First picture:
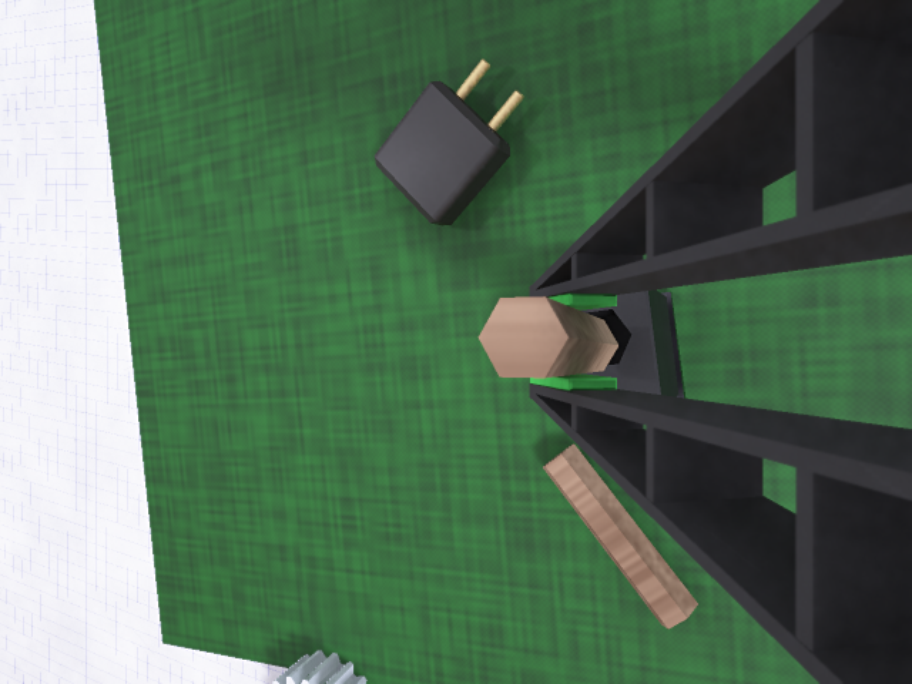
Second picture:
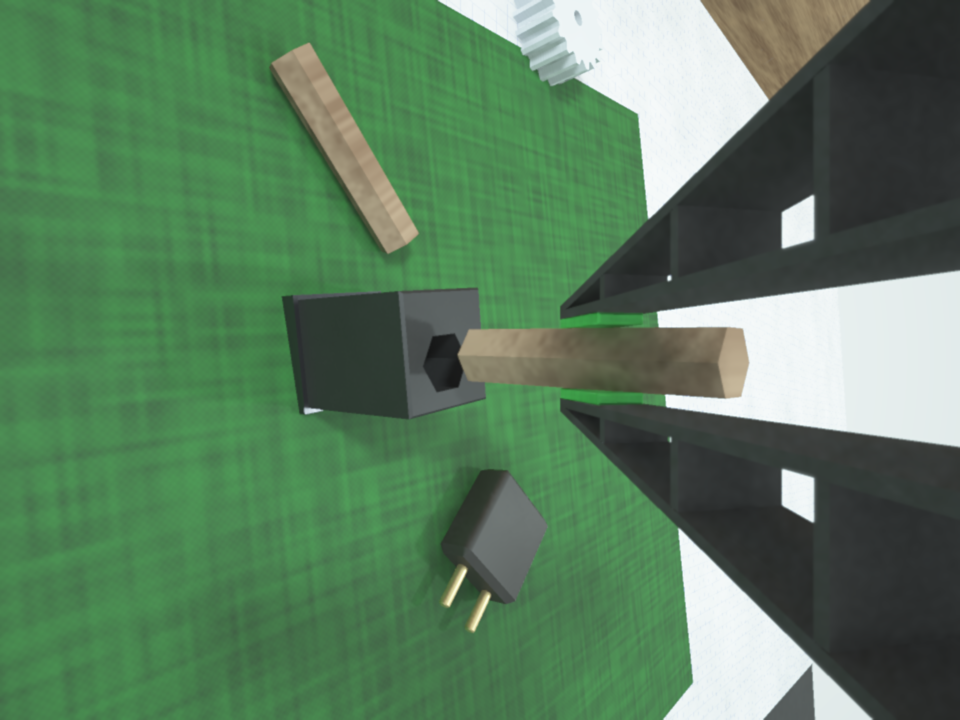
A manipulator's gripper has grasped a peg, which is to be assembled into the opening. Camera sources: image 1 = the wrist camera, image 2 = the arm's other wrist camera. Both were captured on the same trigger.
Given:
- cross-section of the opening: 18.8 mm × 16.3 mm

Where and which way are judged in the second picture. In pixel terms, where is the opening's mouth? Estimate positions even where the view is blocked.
(445, 362)

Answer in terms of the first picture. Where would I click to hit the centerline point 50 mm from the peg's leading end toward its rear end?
(548, 340)

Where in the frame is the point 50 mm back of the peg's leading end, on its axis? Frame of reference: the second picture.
(640, 360)

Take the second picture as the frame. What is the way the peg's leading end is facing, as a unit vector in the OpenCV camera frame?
[-0.73, -0.02, 0.68]

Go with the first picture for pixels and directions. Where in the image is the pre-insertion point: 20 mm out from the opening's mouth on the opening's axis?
(583, 337)

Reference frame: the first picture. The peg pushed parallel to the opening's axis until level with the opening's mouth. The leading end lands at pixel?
(598, 345)

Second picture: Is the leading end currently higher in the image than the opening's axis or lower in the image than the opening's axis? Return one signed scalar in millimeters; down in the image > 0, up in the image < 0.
-2.2

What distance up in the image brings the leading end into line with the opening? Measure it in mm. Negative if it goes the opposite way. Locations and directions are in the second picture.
-2.2

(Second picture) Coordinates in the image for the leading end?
(478, 355)

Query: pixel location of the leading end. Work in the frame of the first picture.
(589, 345)

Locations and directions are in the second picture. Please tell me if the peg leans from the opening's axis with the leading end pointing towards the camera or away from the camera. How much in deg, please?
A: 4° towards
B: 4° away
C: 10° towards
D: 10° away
B

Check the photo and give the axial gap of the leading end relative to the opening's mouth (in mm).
12.4 mm

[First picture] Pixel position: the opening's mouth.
(599, 338)

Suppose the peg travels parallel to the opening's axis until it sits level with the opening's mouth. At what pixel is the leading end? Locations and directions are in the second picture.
(446, 355)

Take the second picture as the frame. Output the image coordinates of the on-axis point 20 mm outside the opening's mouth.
(499, 363)

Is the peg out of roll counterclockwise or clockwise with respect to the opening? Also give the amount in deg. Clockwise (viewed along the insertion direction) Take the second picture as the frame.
Clockwise, 7°

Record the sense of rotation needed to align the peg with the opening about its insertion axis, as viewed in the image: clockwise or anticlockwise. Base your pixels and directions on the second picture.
anticlockwise

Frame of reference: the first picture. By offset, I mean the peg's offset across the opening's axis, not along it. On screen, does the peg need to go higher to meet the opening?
Yes
